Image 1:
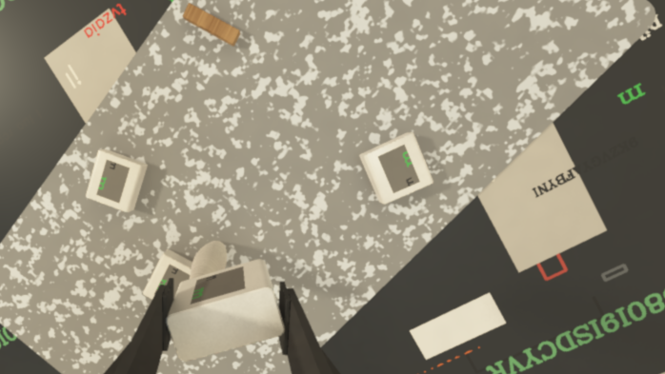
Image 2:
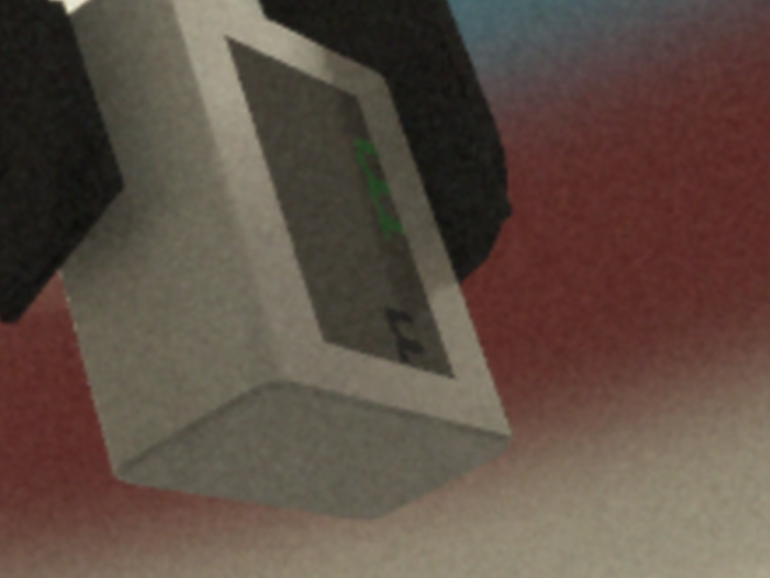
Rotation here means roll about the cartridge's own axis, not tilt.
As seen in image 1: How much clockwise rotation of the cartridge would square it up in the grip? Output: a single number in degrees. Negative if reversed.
19
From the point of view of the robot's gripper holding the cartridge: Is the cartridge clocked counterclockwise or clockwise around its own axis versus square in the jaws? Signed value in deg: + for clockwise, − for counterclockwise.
-19
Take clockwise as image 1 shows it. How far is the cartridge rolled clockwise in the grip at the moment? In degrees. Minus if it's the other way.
-19
